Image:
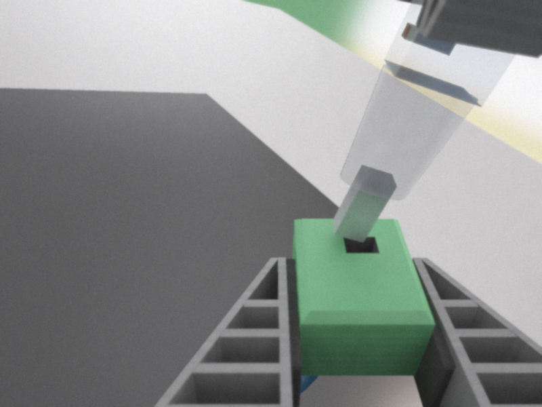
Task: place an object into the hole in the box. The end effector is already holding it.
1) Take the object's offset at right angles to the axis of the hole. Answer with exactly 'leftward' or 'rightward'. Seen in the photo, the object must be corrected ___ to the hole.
rightward
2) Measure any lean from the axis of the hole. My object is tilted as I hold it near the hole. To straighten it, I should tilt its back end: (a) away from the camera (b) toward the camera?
b
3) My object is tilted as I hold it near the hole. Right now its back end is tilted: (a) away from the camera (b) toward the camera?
a
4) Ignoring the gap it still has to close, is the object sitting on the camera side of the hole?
No
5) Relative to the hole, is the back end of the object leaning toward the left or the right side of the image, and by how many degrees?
Toward the right side, 16.8 degrees
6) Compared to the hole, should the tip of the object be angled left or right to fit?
Right.
